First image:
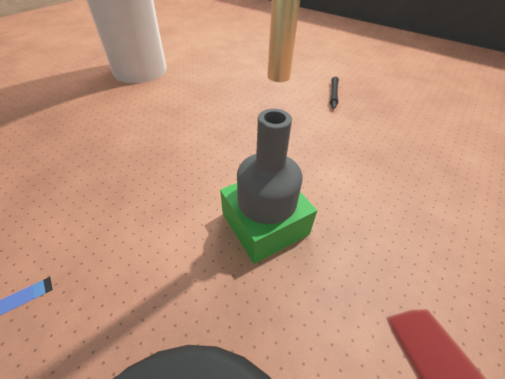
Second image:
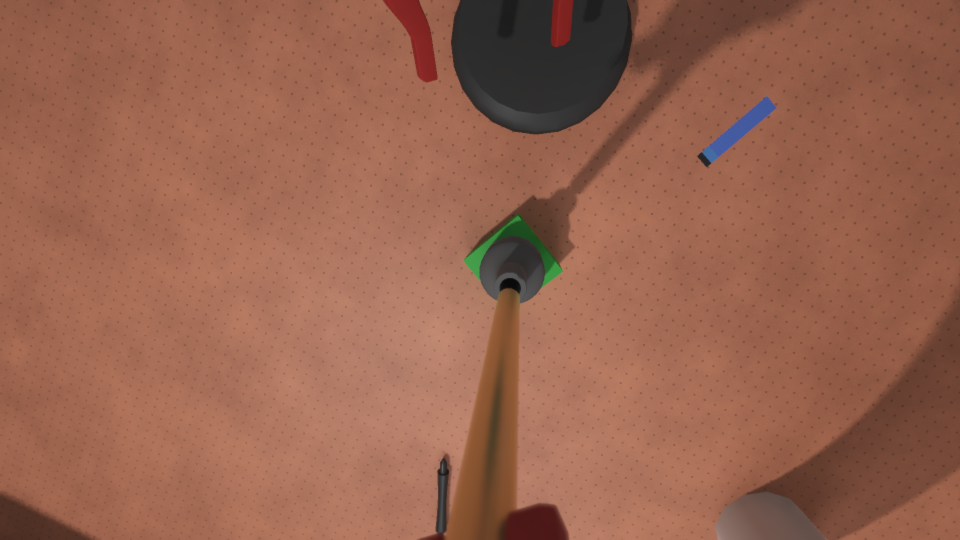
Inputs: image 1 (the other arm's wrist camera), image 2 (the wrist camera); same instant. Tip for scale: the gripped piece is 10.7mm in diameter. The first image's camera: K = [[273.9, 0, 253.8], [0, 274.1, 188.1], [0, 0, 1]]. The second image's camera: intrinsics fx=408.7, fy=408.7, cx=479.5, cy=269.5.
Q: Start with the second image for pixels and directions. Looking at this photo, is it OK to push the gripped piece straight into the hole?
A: Yes. It's lined up and straight, so slide it straight in.
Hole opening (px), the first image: (274, 117)
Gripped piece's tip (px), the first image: (278, 76)
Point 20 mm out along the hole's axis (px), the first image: (278, 80)
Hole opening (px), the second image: (510, 288)
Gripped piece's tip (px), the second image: (508, 299)
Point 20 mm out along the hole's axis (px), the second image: (509, 297)
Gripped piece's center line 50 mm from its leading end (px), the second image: (504, 334)
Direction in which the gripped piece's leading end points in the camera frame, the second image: [0.10, -0.19, 0.98]
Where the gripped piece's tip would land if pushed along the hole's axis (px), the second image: (510, 288)
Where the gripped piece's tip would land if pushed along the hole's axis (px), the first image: (275, 117)
